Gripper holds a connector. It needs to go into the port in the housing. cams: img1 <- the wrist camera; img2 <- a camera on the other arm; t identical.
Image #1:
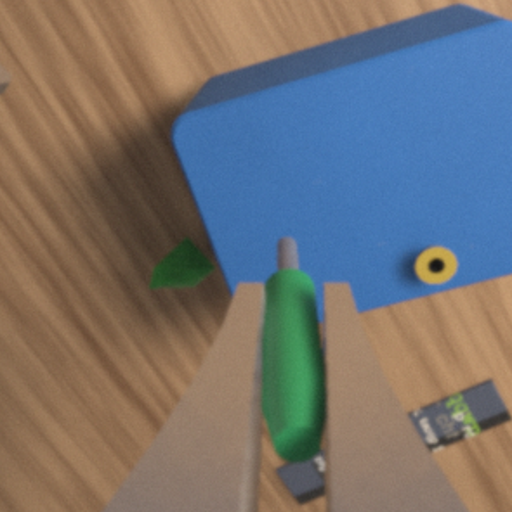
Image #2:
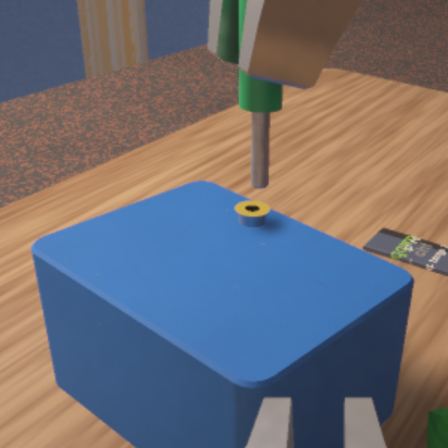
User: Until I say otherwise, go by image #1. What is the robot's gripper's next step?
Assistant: Swing the connector's tail end 3° left and 2° towards the camera, pivoting on its tip. Move the connector 32 mm right and 26 mm away from the camera. Then push it straight in.
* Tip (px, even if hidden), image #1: (286, 244)
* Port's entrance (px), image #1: (436, 265)
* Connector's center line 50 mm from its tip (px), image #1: (296, 421)
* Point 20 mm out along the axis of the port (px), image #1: (453, 308)
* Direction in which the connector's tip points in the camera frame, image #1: [-0.06, -0.37, 0.93]
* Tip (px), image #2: (259, 186)
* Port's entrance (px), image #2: (252, 208)
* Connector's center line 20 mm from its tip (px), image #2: (261, 97)
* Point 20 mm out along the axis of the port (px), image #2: (253, 144)
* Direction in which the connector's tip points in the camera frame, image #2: [-0.06, 0.87, 0.48]
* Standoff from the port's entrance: 26 mm
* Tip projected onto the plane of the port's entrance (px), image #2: (258, 283)
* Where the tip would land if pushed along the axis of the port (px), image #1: (290, 196)
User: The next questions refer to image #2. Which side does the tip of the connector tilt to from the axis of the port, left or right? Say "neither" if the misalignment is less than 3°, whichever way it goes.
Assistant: neither
